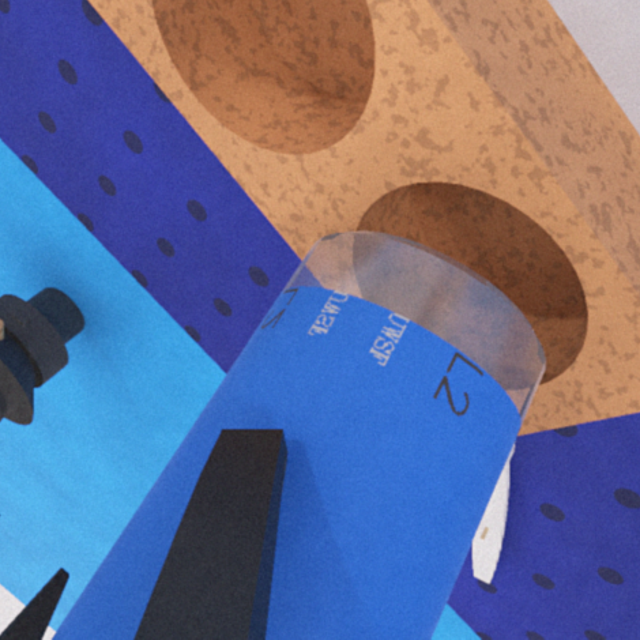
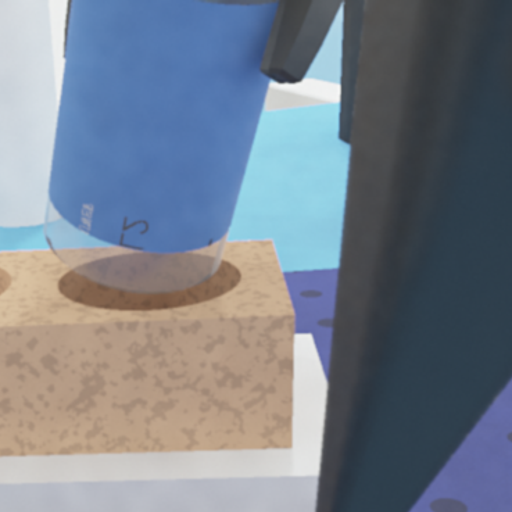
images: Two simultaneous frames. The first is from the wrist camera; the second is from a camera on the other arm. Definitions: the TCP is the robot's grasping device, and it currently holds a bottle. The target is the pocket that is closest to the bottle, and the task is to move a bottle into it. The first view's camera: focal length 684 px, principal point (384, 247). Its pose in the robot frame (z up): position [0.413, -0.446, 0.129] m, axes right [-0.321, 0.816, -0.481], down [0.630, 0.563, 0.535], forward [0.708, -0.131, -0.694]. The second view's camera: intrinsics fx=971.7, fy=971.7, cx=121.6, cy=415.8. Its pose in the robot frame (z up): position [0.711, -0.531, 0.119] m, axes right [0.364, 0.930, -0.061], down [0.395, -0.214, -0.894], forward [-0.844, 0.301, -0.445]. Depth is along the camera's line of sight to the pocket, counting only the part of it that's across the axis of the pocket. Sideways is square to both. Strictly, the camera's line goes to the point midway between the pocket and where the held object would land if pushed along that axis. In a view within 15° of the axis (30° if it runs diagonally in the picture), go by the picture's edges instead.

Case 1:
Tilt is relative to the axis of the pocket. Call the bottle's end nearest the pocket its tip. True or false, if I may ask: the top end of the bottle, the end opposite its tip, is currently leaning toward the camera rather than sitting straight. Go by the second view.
True
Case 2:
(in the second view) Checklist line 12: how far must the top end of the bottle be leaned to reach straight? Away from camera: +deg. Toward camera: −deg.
15°
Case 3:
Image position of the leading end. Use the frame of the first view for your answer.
(426, 306)
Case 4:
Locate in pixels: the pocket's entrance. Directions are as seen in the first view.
(461, 294)
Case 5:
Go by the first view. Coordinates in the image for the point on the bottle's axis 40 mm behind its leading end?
(303, 534)
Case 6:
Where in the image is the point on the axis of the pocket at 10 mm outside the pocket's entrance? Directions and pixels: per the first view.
(436, 329)
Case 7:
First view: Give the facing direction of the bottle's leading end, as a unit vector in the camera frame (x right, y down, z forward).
[0.46, -0.77, 0.44]
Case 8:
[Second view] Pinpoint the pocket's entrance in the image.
(148, 278)
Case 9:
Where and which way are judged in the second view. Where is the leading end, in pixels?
(131, 246)
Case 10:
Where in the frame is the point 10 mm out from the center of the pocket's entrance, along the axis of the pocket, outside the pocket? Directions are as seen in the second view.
(146, 238)
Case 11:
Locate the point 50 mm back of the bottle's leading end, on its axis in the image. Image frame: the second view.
(173, 39)
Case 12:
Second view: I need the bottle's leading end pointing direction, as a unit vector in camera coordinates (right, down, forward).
[-0.16, 0.74, 0.66]
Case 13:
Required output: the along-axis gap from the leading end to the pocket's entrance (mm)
8.4 mm
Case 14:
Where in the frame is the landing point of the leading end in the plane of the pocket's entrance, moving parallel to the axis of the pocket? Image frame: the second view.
(133, 279)
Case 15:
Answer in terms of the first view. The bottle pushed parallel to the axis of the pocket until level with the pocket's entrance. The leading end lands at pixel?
(447, 278)
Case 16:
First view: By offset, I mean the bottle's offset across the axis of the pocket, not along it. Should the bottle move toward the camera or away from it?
away
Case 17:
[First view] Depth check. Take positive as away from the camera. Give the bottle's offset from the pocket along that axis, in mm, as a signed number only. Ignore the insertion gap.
-1.2
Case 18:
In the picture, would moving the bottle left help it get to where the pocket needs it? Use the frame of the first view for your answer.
No
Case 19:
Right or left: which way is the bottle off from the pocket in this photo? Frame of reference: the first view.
It's off to the left.
